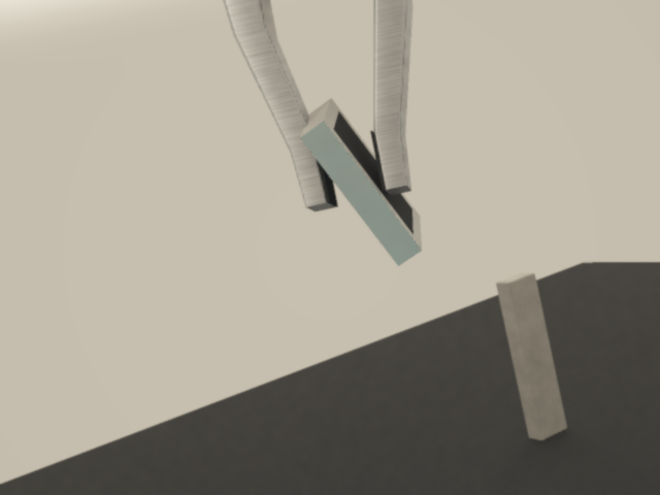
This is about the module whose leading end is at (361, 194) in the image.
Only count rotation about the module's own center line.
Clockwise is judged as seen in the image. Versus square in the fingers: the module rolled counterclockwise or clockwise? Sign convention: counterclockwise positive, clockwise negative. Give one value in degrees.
23
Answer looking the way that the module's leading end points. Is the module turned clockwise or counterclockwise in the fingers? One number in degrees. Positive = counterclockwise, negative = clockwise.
-23
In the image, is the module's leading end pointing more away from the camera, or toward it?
toward
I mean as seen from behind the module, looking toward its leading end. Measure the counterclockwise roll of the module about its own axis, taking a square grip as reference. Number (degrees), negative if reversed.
-23
